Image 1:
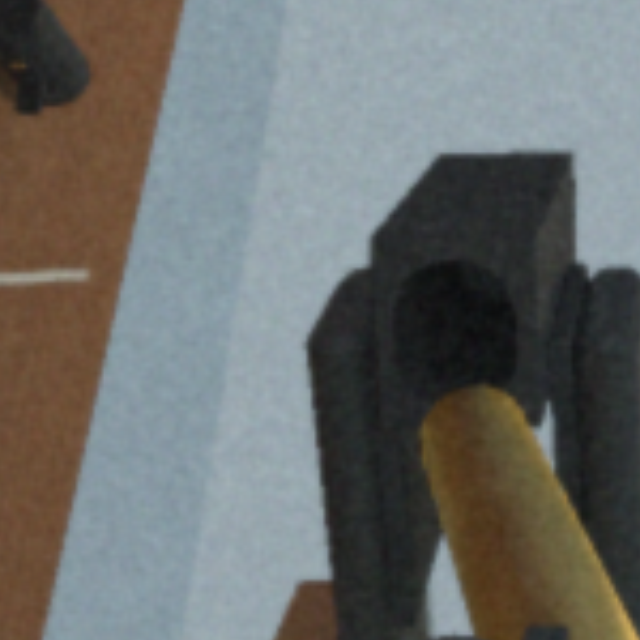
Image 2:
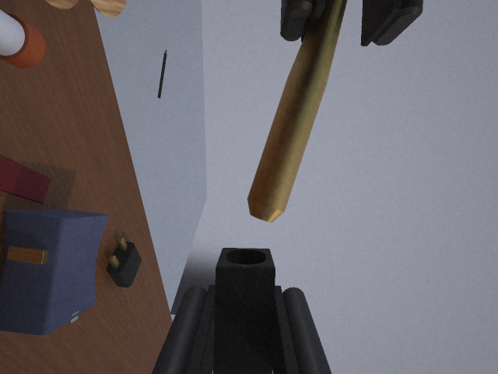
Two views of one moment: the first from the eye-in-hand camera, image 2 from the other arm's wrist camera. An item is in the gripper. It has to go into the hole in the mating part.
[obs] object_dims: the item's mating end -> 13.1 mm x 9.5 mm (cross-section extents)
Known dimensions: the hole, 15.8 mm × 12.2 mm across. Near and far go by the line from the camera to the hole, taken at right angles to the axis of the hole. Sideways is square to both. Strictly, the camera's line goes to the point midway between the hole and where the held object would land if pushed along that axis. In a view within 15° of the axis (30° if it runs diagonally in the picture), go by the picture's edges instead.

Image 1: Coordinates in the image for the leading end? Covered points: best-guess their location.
(477, 439)
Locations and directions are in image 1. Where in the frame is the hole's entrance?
(455, 336)
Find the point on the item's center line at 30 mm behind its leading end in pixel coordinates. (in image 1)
(532, 578)
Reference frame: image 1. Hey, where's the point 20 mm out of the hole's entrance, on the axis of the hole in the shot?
(414, 414)
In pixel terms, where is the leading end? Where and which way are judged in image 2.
(261, 218)
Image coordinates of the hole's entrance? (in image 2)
(246, 256)
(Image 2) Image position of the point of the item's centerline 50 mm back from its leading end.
(315, 54)
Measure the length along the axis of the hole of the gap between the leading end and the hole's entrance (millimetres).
13 mm
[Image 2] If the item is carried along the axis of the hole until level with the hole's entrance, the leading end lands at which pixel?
(259, 262)
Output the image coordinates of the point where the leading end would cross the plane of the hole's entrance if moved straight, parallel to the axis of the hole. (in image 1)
(497, 388)
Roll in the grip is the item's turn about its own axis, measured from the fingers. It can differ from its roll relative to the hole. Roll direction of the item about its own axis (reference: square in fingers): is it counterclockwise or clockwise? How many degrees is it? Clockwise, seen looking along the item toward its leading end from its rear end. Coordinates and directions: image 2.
counterclockwise, 25°
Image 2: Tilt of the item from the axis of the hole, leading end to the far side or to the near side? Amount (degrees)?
near side, 3°
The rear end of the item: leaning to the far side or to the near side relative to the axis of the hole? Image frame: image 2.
far side
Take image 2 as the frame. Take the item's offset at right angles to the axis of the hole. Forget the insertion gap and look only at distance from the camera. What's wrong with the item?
Too close to the camera.
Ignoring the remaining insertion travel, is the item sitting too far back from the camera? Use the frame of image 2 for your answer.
No.
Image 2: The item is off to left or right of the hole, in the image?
Right
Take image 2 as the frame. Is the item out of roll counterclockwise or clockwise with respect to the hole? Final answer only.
counterclockwise
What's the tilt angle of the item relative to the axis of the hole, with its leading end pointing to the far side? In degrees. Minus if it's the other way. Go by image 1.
10
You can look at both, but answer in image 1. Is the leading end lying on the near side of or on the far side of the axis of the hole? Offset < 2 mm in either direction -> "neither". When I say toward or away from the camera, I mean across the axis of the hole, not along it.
far side
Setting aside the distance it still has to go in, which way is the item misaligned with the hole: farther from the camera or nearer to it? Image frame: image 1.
Farther
